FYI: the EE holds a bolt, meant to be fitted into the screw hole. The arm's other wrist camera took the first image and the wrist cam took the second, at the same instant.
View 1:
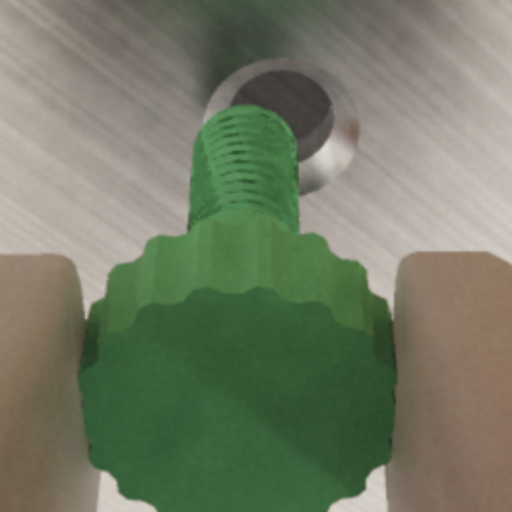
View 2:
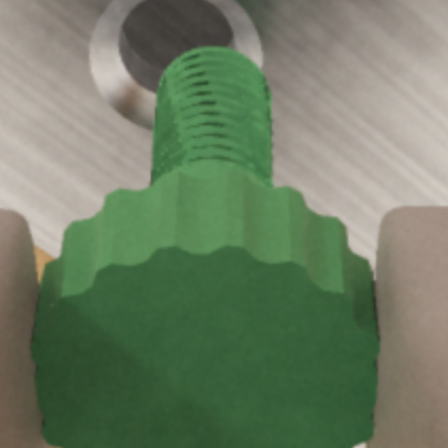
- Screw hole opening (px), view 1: [281, 131]
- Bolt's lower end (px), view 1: [245, 150]
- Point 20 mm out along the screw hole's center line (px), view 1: [283, 281]
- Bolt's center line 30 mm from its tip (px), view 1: [239, 411]
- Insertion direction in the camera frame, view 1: [0.00, -0.68, 0.73]
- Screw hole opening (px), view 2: [176, 59]
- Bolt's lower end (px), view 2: [213, 95]
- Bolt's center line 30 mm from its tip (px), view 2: [206, 382]
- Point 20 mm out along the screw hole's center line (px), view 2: [165, 223]
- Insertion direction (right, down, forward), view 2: [0.00, -0.68, 0.73]
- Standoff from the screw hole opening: 3.9 mm
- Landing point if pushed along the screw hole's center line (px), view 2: [214, 67]
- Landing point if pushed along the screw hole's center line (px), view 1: [246, 124]
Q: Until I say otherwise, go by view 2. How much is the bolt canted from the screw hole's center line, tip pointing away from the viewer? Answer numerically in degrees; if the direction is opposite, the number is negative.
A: 0
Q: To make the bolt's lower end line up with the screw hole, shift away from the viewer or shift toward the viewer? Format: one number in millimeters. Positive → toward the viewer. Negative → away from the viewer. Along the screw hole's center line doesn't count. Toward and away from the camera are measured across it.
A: +0.4
